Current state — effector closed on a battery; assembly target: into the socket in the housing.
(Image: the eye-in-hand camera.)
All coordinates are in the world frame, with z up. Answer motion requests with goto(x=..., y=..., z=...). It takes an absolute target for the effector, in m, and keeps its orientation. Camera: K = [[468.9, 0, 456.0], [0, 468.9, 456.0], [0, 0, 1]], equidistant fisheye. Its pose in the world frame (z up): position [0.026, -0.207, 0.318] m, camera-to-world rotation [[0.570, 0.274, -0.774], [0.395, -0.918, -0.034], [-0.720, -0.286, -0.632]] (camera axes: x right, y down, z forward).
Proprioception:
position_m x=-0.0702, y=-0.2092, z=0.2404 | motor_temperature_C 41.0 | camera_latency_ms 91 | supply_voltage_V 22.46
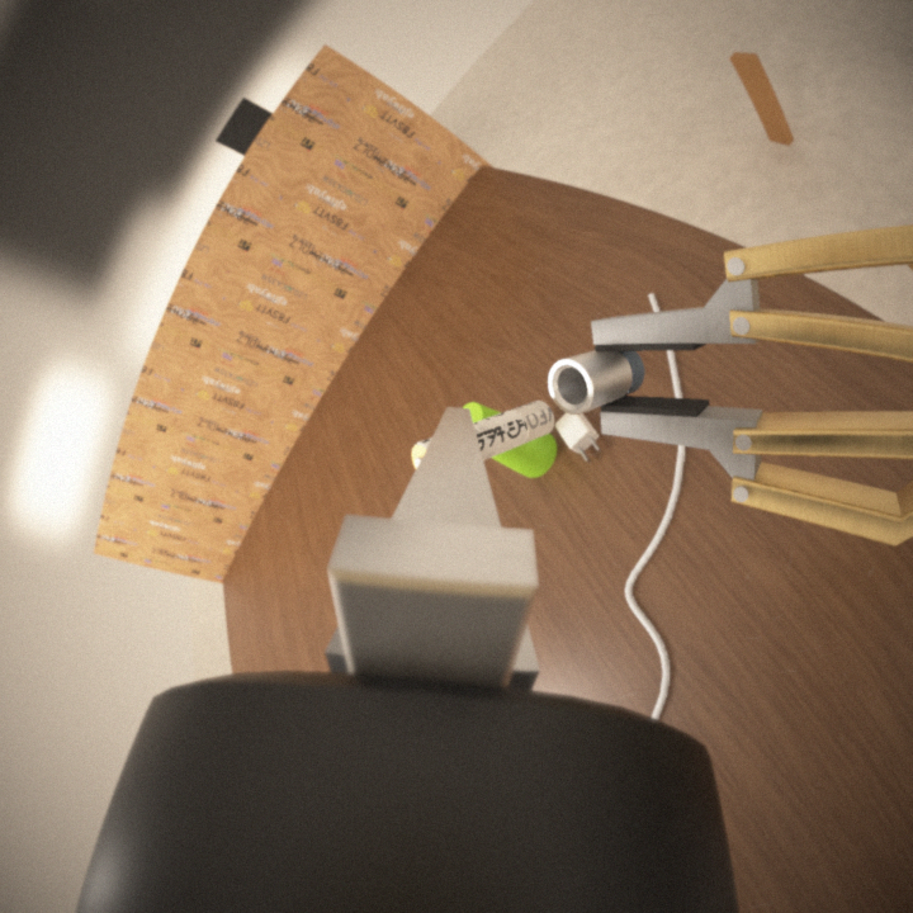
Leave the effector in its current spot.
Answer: goto(x=-0.0702, y=-0.2092, z=0.2404)

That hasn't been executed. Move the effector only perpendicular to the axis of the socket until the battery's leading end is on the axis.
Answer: goto(x=-0.0616, y=-0.2006, z=0.2459)
